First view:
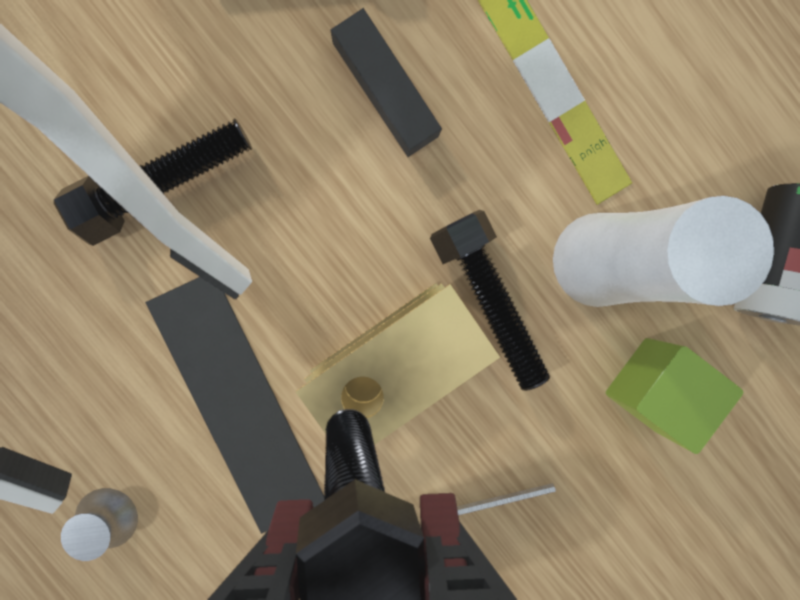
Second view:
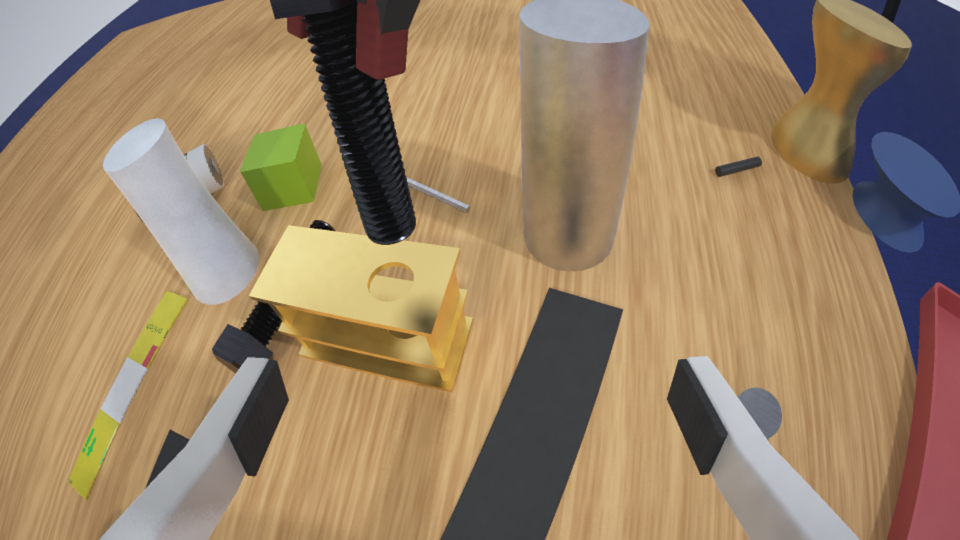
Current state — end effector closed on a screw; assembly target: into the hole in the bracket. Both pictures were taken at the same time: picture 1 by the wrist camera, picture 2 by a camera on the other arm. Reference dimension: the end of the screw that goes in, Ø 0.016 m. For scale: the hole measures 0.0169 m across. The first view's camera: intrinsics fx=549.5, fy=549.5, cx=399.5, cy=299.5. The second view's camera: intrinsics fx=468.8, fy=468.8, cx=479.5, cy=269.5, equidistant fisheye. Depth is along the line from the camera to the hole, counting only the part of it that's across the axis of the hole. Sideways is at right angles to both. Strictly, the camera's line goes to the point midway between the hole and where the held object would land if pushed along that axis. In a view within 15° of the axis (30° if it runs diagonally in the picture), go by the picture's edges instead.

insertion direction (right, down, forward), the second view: [0.08, 0.59, 0.81]
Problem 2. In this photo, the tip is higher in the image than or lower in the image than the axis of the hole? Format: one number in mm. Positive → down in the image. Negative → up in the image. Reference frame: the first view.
5
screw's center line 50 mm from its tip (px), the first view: (355, 498)
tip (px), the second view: (391, 228)
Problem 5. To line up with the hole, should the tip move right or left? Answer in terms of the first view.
right
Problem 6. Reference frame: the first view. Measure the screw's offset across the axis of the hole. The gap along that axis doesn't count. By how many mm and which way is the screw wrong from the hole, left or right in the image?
4 mm left
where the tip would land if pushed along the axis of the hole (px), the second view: (409, 280)
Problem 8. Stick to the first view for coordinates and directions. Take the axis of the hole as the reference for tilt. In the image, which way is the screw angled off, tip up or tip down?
Tip up
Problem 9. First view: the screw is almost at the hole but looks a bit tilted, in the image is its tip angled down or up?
its tip is angled up.
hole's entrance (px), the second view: (390, 281)
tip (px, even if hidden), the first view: (348, 429)
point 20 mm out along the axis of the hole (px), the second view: (376, 245)
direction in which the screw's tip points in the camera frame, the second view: [0.08, 0.67, 0.74]
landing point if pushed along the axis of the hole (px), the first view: (351, 410)
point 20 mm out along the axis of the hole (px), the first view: (361, 409)
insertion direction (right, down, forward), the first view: [-0.05, -0.04, 1.00]
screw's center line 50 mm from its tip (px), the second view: (351, 75)
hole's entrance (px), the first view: (362, 397)
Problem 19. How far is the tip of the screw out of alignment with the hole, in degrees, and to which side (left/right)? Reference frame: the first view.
5 degrees, left
